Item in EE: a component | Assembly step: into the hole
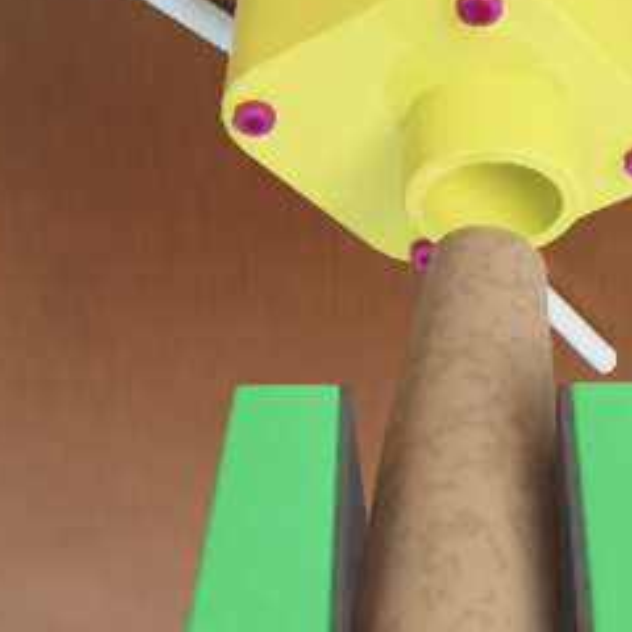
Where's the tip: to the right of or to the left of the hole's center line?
Left
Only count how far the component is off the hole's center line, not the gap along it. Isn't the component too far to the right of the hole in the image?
No
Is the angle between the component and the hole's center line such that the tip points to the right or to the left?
Right
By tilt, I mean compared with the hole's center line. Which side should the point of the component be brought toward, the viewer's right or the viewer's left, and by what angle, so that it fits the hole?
The viewer's left, 6°
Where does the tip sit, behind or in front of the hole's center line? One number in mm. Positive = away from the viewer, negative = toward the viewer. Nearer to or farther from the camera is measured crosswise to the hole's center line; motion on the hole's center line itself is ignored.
-4.5
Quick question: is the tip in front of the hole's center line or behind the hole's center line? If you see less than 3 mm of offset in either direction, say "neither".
In front
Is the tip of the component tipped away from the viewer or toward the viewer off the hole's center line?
Away
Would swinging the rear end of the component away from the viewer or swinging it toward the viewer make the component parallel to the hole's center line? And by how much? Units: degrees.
Away, 11°
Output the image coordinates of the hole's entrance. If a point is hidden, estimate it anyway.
(492, 205)
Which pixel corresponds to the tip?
(487, 268)
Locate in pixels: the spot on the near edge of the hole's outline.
(490, 161)
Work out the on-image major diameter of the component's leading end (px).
118 px
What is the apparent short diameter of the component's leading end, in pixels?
85 px
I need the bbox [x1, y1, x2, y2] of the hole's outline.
[421, 161, 563, 245]
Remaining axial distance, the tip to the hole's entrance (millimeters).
9.7 mm
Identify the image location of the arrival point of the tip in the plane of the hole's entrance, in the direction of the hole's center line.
(483, 178)
